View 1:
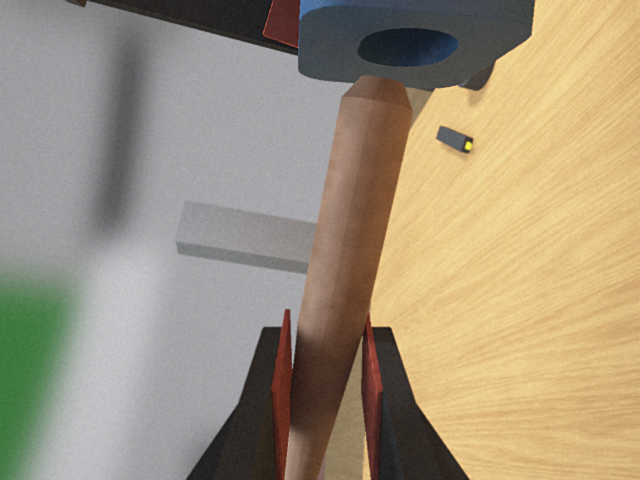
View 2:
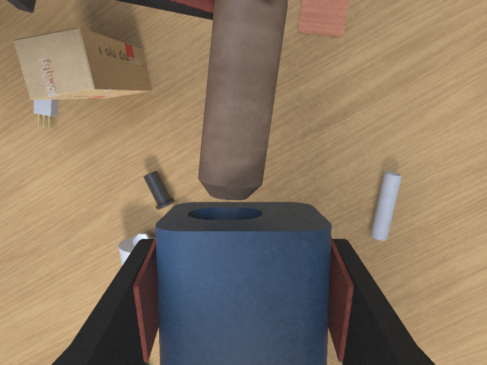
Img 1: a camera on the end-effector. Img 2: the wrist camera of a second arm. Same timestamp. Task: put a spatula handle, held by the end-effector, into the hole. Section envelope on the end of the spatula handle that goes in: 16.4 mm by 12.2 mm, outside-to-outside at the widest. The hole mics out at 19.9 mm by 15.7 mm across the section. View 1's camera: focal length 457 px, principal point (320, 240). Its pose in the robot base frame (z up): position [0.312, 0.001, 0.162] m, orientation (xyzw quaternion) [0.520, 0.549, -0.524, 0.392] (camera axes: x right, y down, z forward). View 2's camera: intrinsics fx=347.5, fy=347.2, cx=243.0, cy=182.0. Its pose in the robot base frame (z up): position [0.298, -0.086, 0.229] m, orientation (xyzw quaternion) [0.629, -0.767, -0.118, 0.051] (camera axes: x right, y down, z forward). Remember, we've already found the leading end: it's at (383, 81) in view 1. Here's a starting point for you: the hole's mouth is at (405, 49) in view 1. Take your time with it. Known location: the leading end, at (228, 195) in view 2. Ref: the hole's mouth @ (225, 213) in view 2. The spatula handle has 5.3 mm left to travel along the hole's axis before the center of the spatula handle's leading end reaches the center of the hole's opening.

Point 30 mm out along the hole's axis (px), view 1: (391, 228)
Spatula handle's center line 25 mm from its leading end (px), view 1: (353, 223)
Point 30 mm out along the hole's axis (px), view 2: (224, 97)
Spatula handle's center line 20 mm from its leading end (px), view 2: (238, 116)
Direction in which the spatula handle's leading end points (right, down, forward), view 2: [-0.12, 0.96, 0.25]
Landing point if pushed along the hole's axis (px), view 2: (228, 215)
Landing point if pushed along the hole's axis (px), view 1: (385, 50)
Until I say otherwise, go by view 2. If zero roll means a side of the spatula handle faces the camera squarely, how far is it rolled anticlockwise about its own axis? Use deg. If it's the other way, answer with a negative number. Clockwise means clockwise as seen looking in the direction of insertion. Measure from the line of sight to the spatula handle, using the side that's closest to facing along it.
14.6
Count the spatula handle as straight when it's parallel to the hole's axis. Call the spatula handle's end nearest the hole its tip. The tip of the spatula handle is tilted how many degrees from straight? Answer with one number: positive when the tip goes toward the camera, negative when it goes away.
-7.3°
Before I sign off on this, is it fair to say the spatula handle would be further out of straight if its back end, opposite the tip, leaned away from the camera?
No
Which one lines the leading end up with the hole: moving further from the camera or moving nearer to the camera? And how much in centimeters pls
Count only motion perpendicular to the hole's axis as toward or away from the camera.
0.33 cm further
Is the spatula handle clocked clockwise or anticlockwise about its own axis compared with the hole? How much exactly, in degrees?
15.5° anticlockwise
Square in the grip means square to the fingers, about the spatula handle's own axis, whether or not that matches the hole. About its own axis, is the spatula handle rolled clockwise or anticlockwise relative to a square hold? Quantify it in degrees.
12.3° anticlockwise
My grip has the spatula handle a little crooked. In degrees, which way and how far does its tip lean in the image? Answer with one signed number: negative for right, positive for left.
6.7°
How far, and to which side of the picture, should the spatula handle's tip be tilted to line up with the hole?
6.7° to the right
